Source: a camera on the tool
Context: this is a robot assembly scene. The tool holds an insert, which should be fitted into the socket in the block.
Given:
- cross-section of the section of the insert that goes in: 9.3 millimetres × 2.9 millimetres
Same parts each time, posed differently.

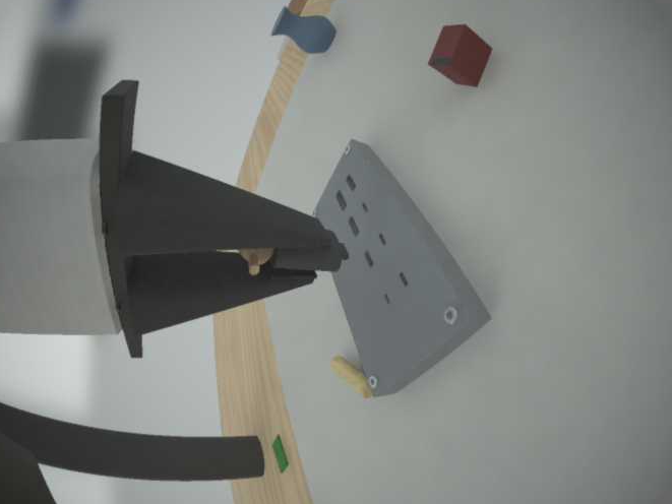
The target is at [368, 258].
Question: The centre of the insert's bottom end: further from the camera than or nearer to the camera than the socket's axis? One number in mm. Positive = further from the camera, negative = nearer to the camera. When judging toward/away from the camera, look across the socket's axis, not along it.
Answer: +1.8
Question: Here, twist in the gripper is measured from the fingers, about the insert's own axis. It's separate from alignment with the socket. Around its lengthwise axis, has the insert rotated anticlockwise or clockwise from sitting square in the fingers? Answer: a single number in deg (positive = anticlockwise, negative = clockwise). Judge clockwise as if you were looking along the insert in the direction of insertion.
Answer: 0
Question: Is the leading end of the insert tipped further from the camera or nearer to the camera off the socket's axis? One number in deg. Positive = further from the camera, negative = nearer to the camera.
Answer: -2
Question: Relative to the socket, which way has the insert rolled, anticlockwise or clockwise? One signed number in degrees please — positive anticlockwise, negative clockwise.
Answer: +4

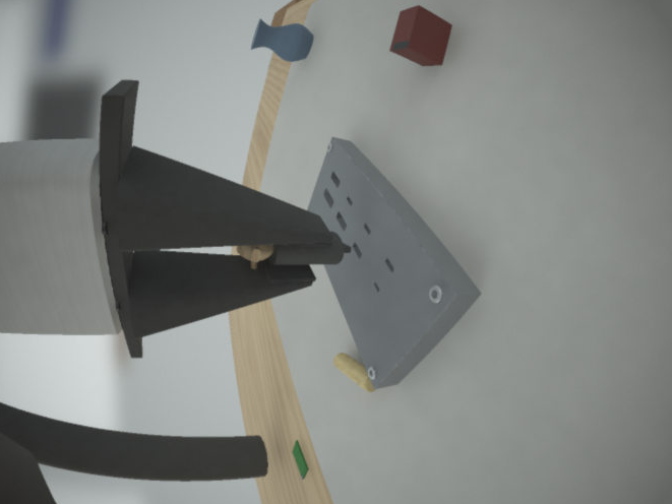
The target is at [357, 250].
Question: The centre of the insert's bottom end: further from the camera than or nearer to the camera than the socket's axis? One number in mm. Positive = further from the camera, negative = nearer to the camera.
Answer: -2.6
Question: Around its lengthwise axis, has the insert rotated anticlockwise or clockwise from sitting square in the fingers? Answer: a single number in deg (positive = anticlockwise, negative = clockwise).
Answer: +27
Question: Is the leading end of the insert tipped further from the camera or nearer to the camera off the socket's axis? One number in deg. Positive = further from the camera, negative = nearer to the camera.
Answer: -2
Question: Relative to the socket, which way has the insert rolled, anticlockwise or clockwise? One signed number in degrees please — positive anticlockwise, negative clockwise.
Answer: +27

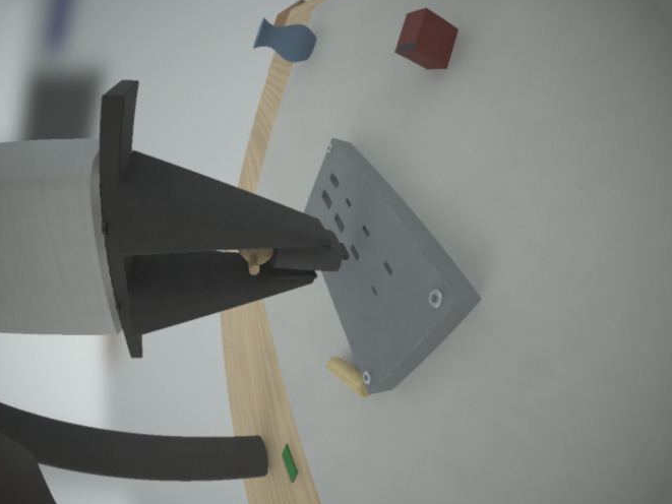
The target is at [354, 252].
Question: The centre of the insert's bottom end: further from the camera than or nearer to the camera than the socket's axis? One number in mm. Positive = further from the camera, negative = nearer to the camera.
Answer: 0.0
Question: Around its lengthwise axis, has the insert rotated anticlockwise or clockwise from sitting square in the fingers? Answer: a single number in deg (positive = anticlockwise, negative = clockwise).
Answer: 0
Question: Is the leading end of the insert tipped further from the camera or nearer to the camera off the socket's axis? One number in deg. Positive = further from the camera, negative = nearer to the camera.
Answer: 0
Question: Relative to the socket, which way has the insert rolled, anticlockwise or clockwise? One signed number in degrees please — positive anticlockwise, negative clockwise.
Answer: 0

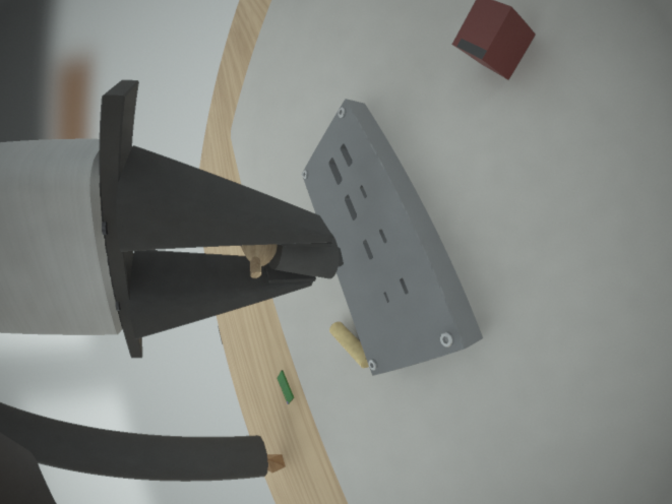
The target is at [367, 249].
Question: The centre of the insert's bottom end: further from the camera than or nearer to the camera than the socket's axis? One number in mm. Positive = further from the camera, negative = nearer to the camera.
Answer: +7.9
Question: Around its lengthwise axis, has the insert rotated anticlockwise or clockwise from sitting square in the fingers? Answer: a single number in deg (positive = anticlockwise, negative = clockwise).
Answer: -19
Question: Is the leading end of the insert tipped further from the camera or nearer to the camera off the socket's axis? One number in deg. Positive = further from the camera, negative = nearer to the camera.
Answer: +6
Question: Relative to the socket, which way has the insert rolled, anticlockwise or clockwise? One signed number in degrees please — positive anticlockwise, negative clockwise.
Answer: +2

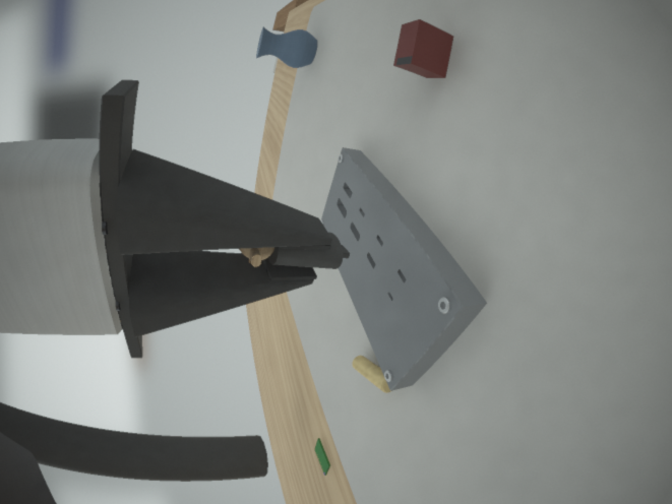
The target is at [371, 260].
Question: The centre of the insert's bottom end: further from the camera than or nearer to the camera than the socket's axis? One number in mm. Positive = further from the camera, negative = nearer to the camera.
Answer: -5.1
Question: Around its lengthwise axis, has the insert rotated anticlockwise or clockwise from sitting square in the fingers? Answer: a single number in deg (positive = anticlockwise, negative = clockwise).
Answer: +14
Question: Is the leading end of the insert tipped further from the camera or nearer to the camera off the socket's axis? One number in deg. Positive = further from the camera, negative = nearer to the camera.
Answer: +4
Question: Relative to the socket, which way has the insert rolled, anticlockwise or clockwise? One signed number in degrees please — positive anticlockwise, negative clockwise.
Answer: +14

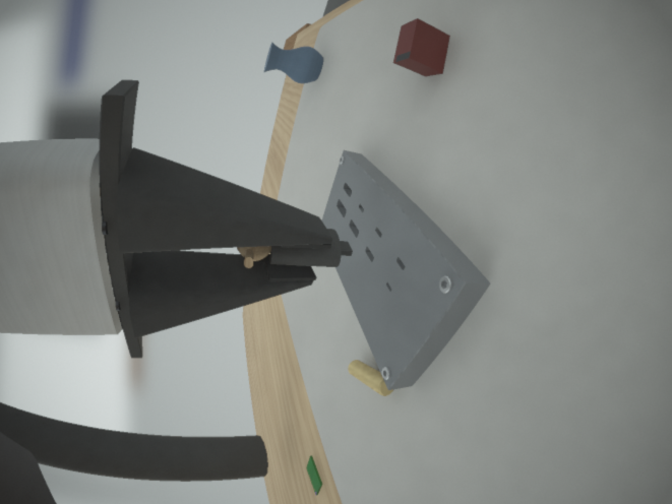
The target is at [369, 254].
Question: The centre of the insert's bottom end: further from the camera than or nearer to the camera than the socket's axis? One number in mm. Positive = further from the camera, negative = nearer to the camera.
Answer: -6.1
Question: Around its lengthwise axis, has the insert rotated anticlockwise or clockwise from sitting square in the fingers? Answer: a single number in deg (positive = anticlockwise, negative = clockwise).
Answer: +10
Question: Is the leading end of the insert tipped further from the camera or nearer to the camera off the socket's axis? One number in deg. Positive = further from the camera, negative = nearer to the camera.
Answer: -7
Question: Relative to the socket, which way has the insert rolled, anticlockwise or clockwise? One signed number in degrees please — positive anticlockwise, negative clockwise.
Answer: +6
